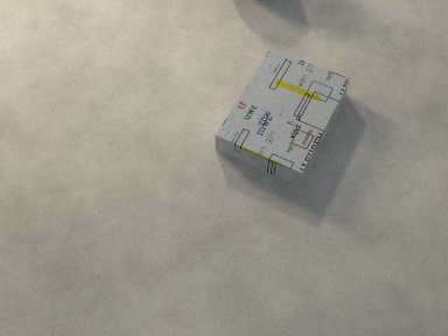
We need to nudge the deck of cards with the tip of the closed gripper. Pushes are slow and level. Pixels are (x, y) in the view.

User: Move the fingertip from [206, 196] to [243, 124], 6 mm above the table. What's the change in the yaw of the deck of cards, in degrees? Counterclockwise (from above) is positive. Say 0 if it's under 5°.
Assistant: -13
